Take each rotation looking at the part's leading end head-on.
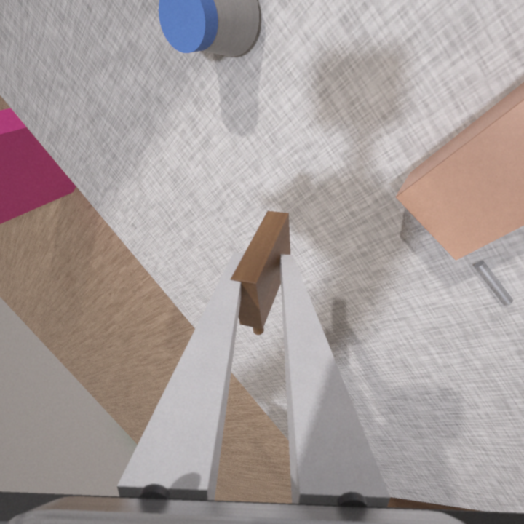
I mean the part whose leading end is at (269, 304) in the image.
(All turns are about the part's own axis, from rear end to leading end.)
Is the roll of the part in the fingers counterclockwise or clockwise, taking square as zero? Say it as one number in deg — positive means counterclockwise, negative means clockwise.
17

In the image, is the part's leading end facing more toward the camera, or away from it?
away
